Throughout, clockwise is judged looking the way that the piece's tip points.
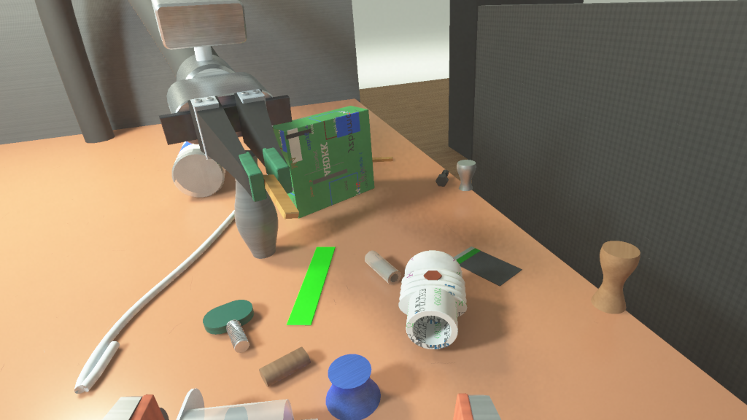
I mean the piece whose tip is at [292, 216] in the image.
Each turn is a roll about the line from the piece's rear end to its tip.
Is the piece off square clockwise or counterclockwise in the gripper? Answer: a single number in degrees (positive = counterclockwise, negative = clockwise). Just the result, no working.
15
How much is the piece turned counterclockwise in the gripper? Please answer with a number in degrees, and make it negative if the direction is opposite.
15
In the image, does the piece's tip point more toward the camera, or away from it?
toward
